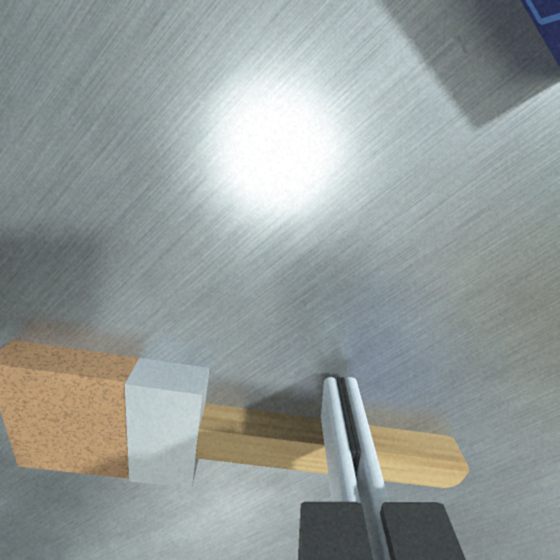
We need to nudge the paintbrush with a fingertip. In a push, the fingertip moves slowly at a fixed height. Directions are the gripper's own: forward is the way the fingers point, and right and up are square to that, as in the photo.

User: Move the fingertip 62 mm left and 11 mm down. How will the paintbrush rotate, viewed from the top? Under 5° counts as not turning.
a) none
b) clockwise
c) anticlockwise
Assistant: a
